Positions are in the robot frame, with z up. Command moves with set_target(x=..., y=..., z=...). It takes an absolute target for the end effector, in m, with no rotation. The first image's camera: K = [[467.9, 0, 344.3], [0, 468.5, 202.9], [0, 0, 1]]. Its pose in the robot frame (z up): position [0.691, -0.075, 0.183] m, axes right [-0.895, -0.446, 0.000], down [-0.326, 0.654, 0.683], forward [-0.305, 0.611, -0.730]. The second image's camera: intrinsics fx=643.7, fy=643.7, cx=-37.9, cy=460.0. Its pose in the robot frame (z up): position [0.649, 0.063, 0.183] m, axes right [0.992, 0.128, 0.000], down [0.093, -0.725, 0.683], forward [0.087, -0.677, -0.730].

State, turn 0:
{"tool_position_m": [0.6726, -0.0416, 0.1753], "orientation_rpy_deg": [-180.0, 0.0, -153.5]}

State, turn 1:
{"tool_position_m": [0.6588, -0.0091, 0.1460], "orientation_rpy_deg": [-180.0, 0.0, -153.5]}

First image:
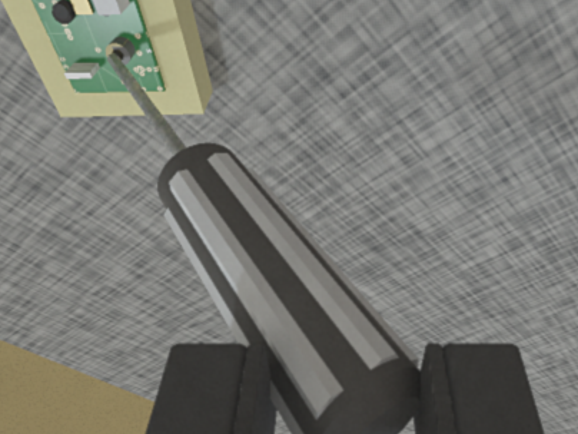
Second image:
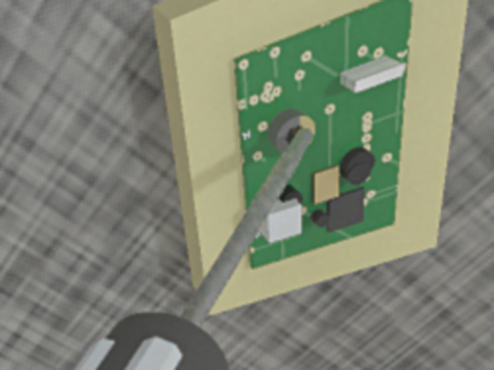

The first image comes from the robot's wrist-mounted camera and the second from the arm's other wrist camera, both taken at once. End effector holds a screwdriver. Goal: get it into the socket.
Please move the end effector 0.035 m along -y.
set_target(x=0.6588, y=-0.0441, z=0.1460)

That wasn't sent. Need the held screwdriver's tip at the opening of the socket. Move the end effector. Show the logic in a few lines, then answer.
Now at [0.6588, -0.0091, 0.1460]
Move by [-0.0009, -0.0007, -0.0021]
x: 0.6588 - 0.0009 = 0.6579
y: -0.0091 - 0.0007 = -0.0098
z: 0.1460 - 0.0021 = 0.1439
=> set_target(x=0.6579, y=-0.0098, z=0.1439)

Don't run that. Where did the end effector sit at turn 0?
[0.6726, -0.0416, 0.1753]
